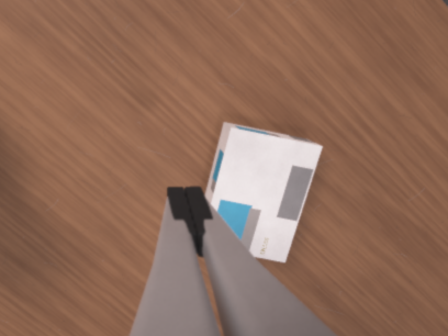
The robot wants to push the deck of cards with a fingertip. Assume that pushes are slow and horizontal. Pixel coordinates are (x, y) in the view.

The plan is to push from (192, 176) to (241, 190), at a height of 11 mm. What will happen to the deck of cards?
It slides along with almost no turn.
